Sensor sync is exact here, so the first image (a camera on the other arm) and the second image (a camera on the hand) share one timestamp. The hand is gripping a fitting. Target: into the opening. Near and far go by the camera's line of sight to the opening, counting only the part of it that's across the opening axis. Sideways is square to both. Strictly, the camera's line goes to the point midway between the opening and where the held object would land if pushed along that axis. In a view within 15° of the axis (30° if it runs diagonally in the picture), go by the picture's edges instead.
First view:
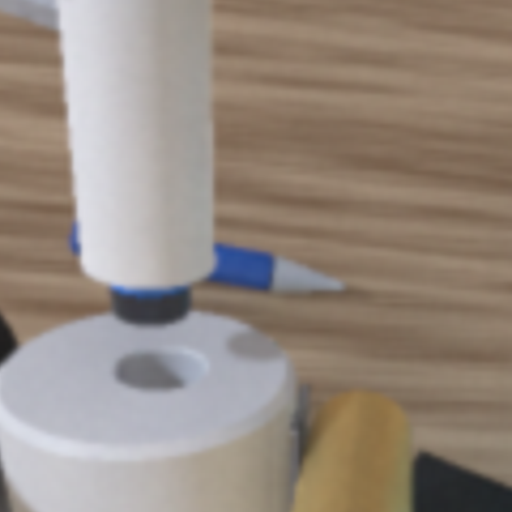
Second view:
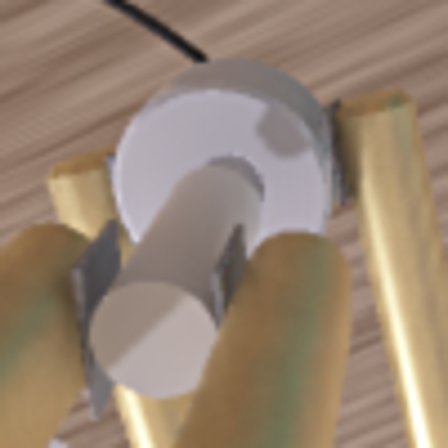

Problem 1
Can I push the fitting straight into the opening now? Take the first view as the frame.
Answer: Not yet. Tilt the fitting's tail end 3° left, pivoting on its tip. Then guide it straight in.

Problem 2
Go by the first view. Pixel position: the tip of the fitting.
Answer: [151, 310]

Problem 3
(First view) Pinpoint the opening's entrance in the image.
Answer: [161, 367]

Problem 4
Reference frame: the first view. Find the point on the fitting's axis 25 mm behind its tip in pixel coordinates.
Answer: [138, 69]

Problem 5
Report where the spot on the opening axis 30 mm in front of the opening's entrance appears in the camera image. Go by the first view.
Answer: [131, 92]

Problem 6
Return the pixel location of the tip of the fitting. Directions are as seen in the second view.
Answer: [220, 201]

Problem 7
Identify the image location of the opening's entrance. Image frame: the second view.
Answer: [231, 187]

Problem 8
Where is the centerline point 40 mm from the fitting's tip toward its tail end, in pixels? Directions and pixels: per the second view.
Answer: [171, 305]

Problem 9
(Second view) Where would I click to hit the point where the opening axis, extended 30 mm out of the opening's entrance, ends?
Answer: [192, 262]

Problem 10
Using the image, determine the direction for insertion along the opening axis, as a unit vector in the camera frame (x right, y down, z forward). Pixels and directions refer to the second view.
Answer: [0.03, -0.46, 0.89]

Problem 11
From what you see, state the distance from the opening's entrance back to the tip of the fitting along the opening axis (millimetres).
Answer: 6.9 mm

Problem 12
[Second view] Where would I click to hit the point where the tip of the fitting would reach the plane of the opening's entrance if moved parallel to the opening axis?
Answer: [228, 186]

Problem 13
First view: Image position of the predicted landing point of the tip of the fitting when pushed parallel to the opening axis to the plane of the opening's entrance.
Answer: [157, 366]
